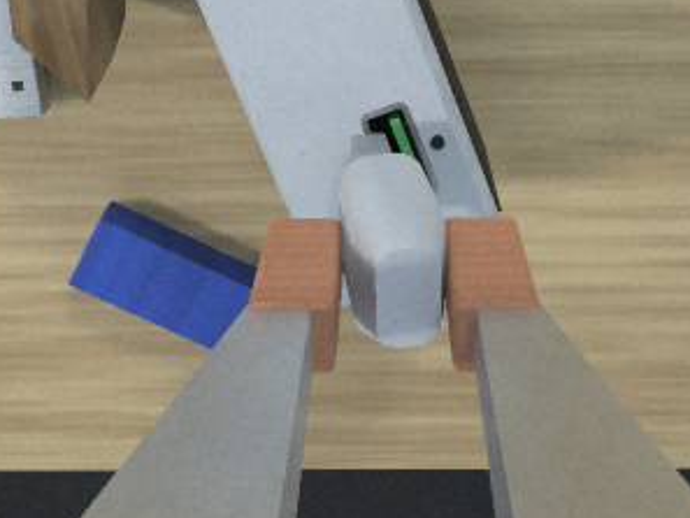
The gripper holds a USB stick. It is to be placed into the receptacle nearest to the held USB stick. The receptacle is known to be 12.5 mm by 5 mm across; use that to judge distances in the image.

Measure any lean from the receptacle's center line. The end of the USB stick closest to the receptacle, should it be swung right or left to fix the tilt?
It should be swung right.

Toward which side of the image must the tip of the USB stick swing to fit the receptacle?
Right

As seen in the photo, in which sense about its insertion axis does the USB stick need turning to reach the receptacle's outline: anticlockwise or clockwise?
anticlockwise

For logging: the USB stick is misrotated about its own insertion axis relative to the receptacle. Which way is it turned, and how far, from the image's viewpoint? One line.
clockwise 20 degrees

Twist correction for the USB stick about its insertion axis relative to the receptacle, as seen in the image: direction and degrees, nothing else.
counterclockwise 20°

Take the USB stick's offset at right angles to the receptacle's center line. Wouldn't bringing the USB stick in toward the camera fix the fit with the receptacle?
Yes

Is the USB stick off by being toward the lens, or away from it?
Away from the lens, 2.1 mm.

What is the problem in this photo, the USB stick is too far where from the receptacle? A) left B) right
A

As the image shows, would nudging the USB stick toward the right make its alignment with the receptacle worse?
No

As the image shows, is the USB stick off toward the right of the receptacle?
No
